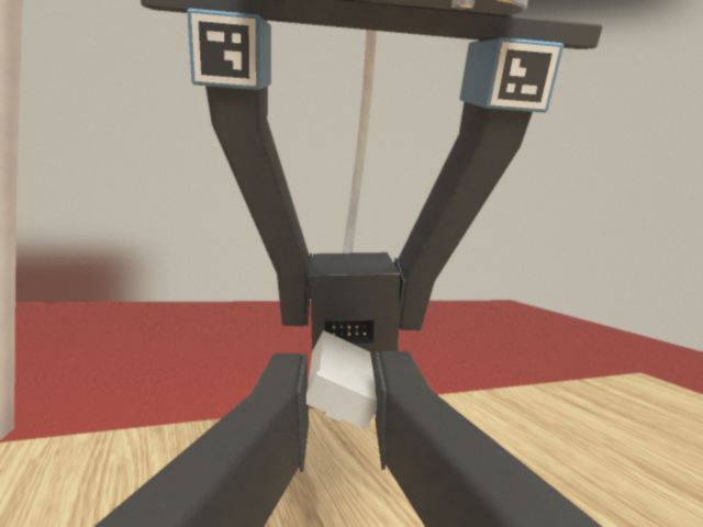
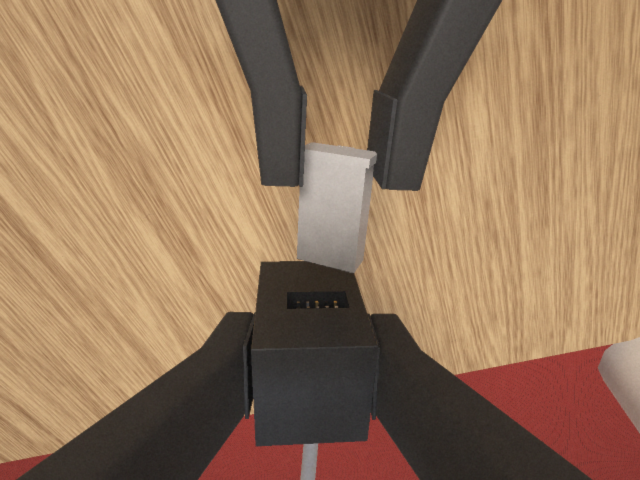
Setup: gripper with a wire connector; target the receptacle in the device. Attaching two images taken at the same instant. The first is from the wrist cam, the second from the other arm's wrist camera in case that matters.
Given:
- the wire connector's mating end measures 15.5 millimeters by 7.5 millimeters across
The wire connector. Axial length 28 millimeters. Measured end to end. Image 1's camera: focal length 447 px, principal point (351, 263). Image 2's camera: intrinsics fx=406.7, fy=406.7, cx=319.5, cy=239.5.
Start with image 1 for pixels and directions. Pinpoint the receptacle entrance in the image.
(349, 332)
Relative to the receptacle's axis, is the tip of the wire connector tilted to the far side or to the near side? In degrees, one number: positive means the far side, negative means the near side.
1
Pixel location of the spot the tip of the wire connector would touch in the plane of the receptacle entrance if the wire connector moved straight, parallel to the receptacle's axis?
(340, 336)
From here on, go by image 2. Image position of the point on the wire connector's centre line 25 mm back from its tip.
(337, 165)
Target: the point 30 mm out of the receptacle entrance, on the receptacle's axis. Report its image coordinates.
(321, 191)
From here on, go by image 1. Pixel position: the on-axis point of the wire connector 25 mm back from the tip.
(341, 394)
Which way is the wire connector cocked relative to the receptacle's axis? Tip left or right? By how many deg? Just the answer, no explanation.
Right, 1 degree
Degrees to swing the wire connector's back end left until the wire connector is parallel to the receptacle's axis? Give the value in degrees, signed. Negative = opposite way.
-1
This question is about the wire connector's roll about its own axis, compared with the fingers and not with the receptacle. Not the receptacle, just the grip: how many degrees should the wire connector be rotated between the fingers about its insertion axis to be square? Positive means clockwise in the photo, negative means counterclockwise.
-27°
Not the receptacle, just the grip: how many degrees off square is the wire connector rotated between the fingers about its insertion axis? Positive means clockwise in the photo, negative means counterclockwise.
27°
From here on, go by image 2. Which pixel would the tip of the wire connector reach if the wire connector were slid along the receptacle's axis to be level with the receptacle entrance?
(328, 296)
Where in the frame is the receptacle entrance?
(317, 299)
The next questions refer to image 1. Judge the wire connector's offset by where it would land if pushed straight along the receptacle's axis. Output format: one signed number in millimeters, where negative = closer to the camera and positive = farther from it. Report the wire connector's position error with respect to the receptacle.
1.2
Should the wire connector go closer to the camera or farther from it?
Closer
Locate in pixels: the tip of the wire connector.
(341, 351)
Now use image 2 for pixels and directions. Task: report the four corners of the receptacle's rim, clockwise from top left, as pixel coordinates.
(286, 292), (345, 291), (349, 307), (287, 308)
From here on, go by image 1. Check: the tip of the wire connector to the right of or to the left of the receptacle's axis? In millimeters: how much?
Left, 3.2 mm
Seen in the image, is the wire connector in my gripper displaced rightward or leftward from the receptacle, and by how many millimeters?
Leftward, 3.2 mm
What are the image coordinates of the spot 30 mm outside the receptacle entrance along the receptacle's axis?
(355, 378)
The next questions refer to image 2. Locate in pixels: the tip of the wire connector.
(330, 260)
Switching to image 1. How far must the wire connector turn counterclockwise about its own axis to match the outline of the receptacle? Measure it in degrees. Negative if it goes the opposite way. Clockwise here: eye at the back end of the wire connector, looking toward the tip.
27
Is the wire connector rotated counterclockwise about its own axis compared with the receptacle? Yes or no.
No
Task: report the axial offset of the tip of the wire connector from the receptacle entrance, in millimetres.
11.0 mm
